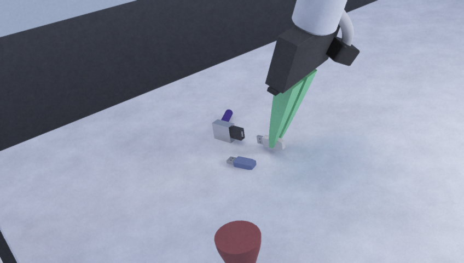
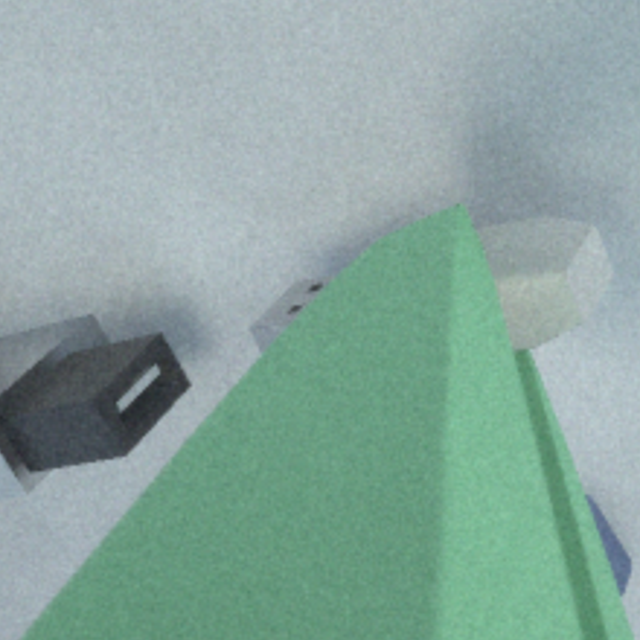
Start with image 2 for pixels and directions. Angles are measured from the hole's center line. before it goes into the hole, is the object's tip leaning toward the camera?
no
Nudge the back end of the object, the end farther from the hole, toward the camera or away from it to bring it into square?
Away from it
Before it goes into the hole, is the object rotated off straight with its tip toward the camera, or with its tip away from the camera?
It's rotated with its tip away from the camera.
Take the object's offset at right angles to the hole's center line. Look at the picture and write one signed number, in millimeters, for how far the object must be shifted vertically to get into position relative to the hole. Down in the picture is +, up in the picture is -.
+6.0 mm
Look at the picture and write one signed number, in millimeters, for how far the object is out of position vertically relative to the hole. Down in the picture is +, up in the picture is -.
-6.0 mm
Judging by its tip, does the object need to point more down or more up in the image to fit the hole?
down
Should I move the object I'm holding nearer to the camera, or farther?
I should move it nearer.
